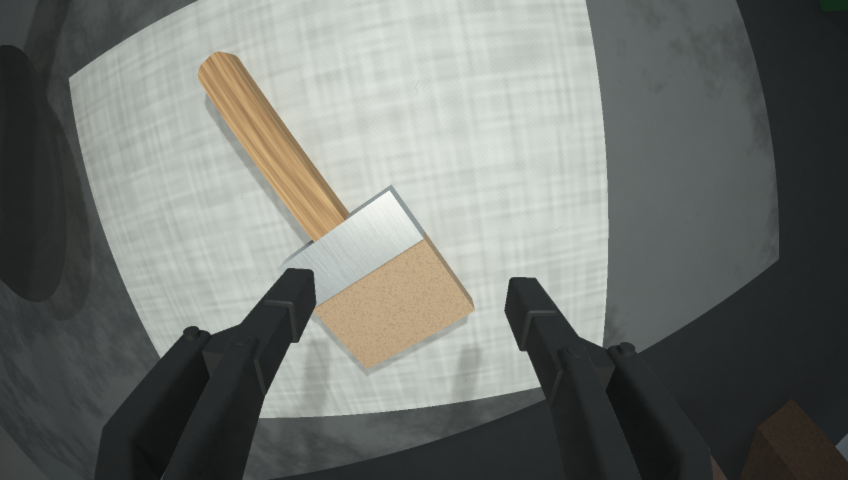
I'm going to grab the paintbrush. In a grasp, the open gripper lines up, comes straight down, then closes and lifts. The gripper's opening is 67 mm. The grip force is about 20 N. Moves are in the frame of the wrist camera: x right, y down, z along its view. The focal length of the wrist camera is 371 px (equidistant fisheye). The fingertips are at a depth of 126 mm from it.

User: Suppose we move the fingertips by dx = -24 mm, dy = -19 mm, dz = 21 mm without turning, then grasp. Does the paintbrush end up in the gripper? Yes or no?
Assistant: No
